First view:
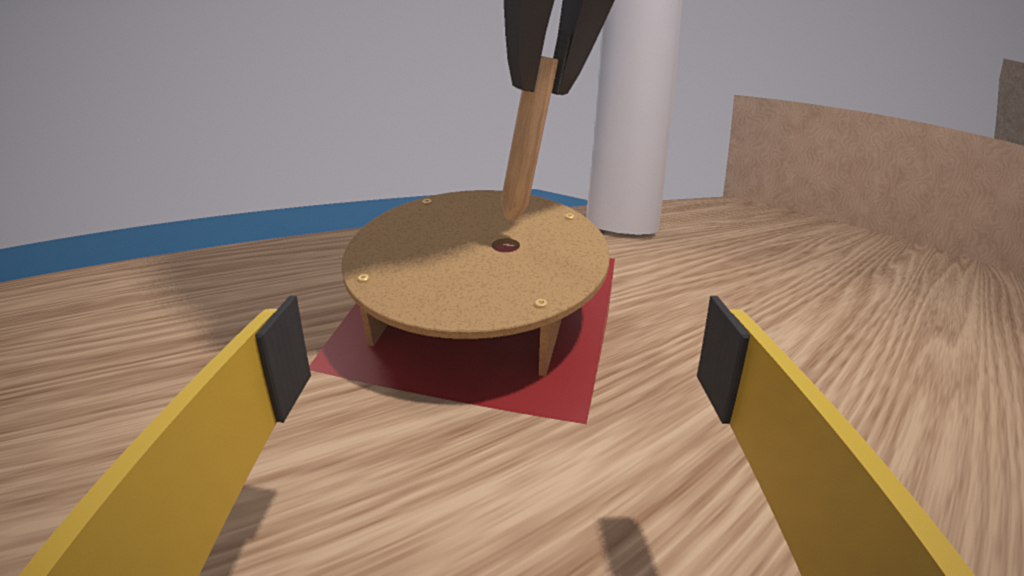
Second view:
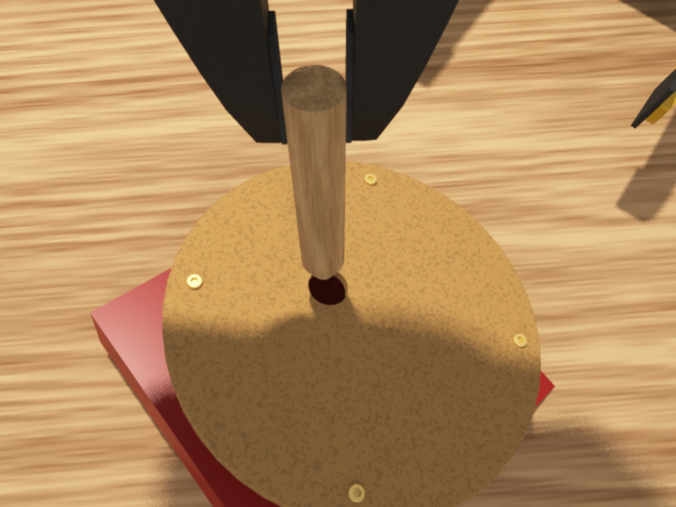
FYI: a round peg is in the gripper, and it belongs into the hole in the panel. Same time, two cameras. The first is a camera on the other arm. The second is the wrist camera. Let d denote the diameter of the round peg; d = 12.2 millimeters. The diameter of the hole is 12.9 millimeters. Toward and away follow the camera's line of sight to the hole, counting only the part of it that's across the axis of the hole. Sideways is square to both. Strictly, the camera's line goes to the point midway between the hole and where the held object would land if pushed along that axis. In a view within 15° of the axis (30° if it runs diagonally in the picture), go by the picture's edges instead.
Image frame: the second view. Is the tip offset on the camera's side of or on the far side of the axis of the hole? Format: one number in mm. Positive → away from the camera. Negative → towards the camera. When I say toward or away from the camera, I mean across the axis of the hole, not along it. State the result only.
-2.6
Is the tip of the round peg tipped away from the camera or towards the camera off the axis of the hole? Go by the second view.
away
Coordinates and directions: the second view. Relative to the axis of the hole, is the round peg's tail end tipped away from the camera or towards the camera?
towards
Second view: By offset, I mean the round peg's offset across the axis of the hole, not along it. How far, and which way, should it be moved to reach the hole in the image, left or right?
3.4 mm right
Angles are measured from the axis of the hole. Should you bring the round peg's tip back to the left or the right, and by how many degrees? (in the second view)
The left, 12°
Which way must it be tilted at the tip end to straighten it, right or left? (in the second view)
left
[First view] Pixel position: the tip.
[511, 217]
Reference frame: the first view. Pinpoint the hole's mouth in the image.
[505, 245]
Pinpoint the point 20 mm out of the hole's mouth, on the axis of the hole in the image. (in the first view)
[505, 205]
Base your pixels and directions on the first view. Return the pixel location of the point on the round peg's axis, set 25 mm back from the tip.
[522, 163]
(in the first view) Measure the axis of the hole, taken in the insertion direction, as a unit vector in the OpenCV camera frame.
[0.01, 0.82, 0.57]
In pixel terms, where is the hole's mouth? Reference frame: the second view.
[328, 286]
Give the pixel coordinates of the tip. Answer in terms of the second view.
[323, 270]
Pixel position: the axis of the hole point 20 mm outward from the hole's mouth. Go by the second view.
[343, 255]
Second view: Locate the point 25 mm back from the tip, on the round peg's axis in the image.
[321, 224]
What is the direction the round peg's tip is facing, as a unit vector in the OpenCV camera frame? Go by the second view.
[0.00, 0.50, 0.87]
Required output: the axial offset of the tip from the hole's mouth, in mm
12.1
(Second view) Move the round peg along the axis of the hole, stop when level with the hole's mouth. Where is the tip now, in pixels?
[315, 288]
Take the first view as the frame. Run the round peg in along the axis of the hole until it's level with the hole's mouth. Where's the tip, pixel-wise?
[511, 241]
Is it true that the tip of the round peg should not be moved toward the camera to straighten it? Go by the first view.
Yes
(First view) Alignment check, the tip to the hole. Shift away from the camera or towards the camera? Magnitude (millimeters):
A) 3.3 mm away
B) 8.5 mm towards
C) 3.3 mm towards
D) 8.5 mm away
C
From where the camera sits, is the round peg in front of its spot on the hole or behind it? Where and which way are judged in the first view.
behind
